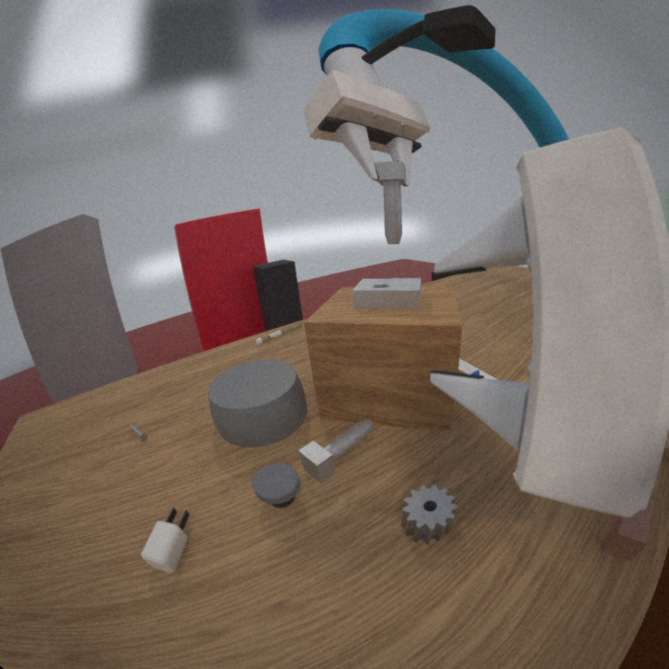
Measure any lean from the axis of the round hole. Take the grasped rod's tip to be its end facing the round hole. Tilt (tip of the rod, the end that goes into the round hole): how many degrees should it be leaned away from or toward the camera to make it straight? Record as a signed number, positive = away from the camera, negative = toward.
7°

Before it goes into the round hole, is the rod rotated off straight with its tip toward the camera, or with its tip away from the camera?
It's rotated with its tip toward the camera.

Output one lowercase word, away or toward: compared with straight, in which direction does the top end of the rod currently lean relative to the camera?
away

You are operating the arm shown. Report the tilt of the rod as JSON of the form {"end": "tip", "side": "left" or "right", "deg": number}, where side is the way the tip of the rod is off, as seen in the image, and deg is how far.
{"end": "tip", "side": "left", "deg": 3}

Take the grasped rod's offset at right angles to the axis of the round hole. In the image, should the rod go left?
Yes

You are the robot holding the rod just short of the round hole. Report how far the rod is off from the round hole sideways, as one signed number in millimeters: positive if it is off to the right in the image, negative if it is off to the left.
+14 mm
